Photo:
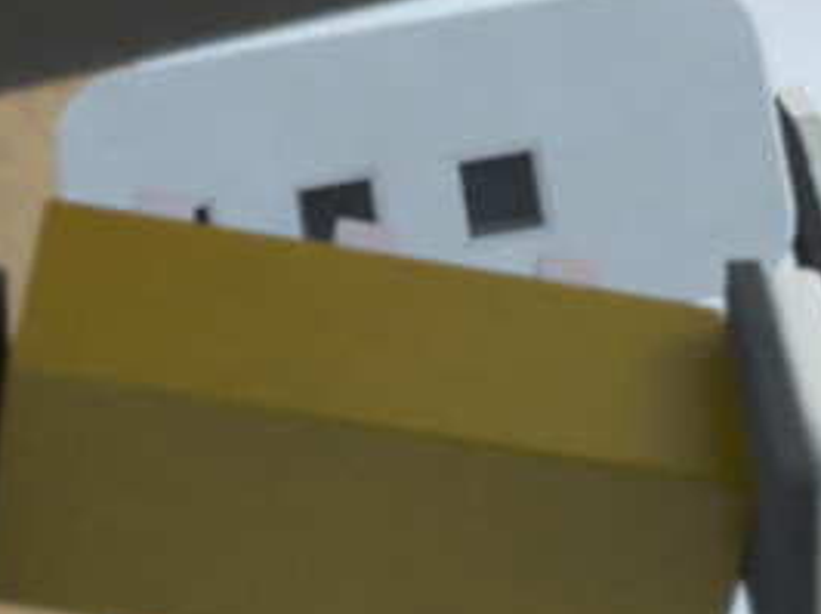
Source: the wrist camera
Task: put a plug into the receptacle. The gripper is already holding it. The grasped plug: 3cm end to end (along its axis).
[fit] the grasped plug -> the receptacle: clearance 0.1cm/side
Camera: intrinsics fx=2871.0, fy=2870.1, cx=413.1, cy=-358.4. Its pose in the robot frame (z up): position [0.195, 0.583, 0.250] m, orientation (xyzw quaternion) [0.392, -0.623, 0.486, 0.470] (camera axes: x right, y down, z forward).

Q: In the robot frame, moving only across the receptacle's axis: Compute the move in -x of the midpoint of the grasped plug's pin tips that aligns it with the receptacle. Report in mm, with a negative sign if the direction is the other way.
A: 0
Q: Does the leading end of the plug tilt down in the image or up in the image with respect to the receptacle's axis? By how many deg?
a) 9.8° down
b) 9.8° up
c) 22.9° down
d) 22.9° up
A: d
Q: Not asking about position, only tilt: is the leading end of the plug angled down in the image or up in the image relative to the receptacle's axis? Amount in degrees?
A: Up, 22.9°
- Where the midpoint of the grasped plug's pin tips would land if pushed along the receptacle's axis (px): (372, 207)
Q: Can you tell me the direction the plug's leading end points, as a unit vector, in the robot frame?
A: [0.06, -1.00, -0.04]
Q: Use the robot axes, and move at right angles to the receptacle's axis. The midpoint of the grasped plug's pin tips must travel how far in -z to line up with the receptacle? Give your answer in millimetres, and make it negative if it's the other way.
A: +3
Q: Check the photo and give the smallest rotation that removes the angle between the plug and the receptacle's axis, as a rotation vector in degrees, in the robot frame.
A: [5, 1, -22]
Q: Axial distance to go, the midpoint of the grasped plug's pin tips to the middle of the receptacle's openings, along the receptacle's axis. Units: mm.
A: Can't tell exactly when looking along the axis: roughly 23 to 46 mm. A look from the side would help.
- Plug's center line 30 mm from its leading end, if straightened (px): (352, 300)
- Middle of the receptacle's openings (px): (338, 223)
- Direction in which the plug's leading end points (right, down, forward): [-0.02, -0.27, 0.96]
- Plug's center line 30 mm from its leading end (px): (365, 540)
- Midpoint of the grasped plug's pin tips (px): (362, 250)
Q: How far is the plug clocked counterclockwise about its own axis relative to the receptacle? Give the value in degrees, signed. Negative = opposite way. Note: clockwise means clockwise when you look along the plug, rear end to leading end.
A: -20.2
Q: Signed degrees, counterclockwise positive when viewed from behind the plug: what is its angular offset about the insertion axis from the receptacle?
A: -20.2
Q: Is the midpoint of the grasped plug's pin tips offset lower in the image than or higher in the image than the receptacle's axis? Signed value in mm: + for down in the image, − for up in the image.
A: -1
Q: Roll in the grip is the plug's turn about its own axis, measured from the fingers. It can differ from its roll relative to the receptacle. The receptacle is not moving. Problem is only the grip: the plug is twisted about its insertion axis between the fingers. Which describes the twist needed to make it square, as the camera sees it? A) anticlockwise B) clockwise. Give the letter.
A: A
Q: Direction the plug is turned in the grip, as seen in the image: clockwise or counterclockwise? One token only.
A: clockwise
